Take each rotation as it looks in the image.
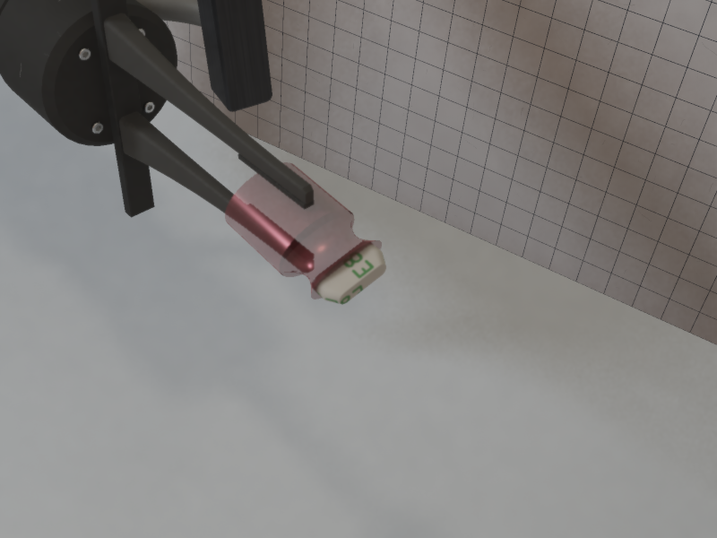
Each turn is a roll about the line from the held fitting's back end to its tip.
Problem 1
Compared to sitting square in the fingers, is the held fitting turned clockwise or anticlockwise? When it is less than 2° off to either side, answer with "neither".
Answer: Anticlockwise
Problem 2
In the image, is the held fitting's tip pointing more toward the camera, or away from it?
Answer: Toward
